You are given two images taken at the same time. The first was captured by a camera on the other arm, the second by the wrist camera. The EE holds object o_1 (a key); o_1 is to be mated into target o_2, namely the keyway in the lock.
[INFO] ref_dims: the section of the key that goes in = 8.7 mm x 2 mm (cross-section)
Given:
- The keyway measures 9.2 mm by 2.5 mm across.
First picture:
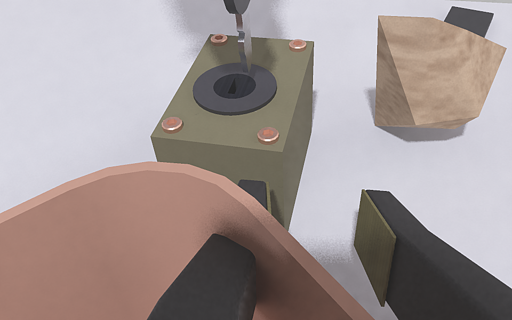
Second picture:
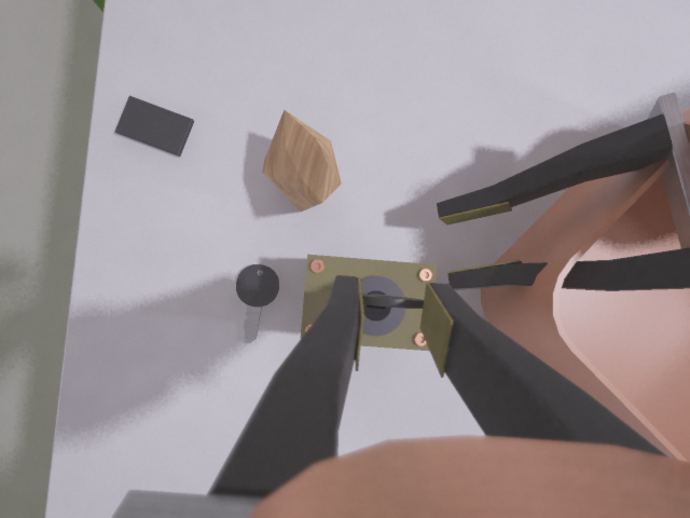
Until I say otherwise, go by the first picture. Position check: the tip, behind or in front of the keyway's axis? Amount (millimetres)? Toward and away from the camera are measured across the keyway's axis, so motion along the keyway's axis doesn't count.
1.8 mm in front

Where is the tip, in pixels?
(246, 70)

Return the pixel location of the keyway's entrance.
(234, 85)

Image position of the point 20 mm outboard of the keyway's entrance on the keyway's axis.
(229, 33)

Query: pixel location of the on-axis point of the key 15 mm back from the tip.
(243, 29)

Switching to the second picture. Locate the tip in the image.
(379, 296)

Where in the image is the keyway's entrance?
(376, 305)

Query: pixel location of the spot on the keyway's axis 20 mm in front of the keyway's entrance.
(381, 309)

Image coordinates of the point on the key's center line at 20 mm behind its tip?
(384, 298)

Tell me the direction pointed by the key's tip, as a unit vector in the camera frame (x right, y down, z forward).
[-0.02, 0.05, 1.00]

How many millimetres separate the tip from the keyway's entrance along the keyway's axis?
7.0 mm

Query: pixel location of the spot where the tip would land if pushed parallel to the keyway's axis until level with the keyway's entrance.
(377, 295)

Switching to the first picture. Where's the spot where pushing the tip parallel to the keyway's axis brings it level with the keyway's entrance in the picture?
(248, 87)
